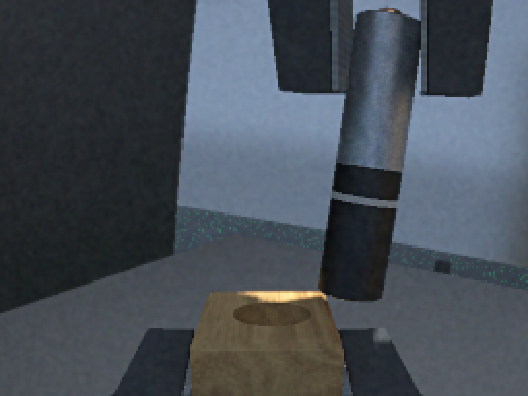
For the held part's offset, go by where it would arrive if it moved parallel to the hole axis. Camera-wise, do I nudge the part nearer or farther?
nearer
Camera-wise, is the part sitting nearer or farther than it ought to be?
farther
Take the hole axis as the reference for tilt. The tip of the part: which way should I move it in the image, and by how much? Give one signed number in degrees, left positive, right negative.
-7°
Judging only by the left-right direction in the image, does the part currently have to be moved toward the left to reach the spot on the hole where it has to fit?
Yes
